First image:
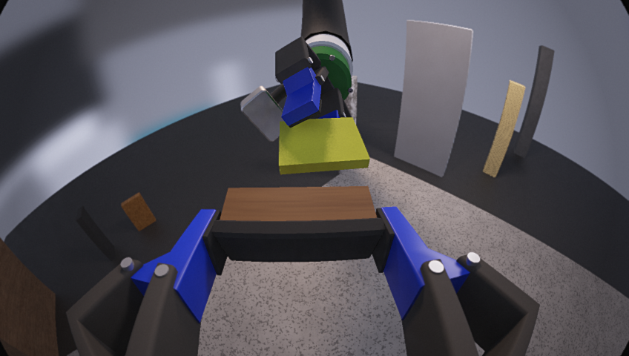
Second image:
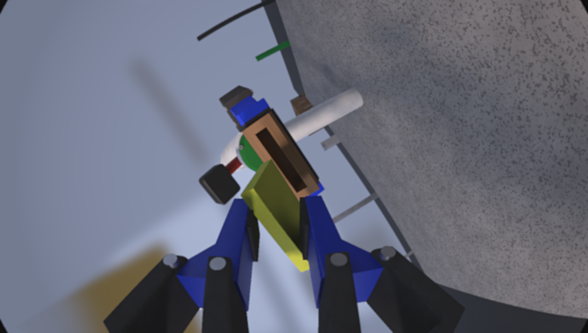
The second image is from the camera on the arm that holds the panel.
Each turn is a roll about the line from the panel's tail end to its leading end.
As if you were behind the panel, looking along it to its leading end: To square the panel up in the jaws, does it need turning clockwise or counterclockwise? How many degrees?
30° clockwise
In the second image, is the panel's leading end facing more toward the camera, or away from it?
away
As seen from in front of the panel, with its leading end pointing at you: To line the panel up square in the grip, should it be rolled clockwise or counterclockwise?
counterclockwise
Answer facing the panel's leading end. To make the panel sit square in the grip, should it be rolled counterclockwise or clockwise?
counterclockwise
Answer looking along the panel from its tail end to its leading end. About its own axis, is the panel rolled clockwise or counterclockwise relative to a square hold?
counterclockwise
